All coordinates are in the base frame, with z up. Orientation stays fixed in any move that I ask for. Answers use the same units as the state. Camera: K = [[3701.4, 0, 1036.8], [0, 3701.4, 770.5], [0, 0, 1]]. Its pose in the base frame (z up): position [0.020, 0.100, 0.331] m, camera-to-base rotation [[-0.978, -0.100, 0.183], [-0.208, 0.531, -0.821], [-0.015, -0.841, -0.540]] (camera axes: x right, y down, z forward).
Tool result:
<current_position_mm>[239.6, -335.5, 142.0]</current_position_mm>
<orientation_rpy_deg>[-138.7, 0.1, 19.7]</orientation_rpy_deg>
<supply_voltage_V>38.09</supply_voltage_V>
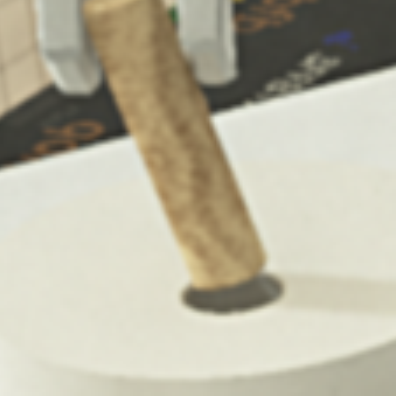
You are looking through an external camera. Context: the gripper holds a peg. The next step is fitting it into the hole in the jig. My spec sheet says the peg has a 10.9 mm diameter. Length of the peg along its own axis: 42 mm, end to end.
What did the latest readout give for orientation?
[-138.7, 0.1, 19.7]
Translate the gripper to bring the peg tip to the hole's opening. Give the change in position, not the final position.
[-0.5, 1.8, -1.5]
